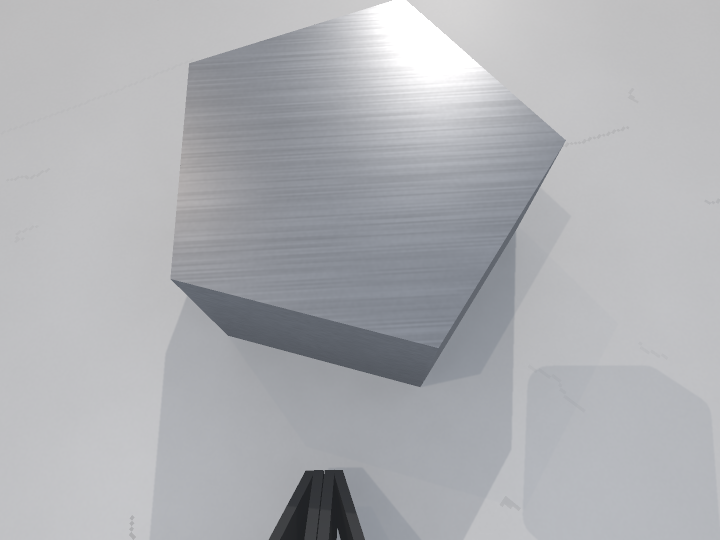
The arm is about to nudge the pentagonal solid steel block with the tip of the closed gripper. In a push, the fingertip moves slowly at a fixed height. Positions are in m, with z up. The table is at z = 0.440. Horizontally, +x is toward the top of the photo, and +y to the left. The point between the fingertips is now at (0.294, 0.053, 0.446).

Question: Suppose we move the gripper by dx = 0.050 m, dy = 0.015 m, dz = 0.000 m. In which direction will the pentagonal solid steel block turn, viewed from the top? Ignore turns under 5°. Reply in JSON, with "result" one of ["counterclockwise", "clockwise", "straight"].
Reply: {"result": "clockwise"}

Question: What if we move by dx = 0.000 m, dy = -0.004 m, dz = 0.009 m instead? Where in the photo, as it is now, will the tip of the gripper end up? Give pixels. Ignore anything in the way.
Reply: (343, 498)

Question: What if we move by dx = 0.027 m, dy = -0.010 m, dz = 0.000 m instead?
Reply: (374, 363)
